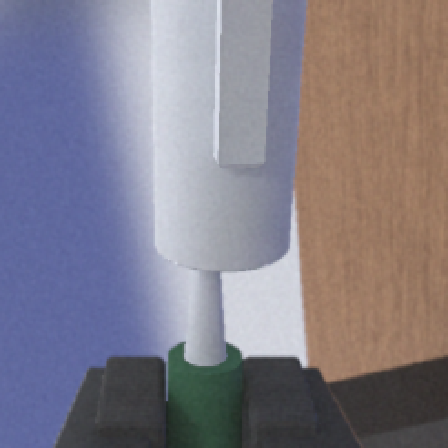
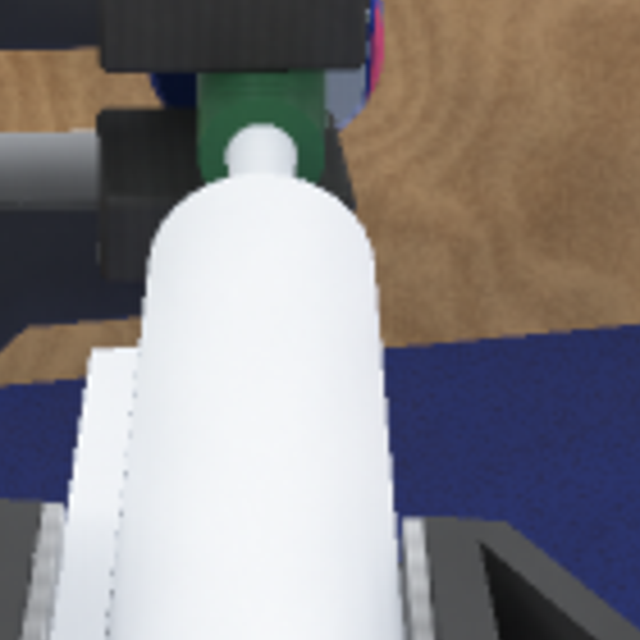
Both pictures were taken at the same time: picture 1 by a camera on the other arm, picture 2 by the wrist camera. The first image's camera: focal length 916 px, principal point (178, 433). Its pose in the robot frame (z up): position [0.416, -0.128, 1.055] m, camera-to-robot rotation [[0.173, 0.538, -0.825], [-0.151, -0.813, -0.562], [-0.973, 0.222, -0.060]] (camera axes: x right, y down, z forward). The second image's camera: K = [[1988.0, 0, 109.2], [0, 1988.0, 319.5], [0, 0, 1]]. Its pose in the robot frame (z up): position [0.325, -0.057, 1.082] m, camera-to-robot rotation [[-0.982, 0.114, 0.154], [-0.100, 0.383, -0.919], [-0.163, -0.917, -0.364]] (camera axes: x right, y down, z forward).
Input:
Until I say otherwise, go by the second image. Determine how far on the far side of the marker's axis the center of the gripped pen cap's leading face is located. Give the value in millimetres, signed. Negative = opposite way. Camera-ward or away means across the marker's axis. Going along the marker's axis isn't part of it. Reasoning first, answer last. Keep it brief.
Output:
The second image: leading end at (261, 271), marker at (260, 240)
The first image: leading end at (222, 246), marker at (207, 258)
Let g be the gap along the axis, d the offset away from the second image's camera, and s the offset to the right in the second image
s ≈ 0.1 mm
In the second image it looks 1.8 mm out along the axis: 0.48 g + 0.88 d = 1.8
In the first image it looks 1.1 mm out along the axis: 0.93 g + 0.02 d + 0.38 s = 1.1
Solving: g = 1.1 mm, d = 1.4 mm
=> 1.4

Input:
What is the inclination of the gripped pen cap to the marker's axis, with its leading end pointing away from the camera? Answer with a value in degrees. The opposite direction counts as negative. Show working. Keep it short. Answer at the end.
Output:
Leading end at (261, 271)
30 mm back along its center line: (255, 608)
If it were straight, that would be at (255, 608)
The difference has a component of 0.0 px nearer to the camera
At about 17.58 px/mm, that's 0.0 / 17.58 = 0.0 mm
Its back end leans asin(0.0 / 30) = 0° that way
=> 0

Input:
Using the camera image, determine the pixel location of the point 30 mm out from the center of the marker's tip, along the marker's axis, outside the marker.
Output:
(253, 567)

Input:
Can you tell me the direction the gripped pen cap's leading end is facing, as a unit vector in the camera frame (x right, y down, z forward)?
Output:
[0.07, -0.52, 0.85]

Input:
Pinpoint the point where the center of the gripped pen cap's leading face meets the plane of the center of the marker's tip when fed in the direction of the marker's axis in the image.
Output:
(261, 262)

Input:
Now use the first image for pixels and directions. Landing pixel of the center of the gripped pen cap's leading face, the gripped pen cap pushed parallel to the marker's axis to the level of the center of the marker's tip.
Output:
(221, 257)
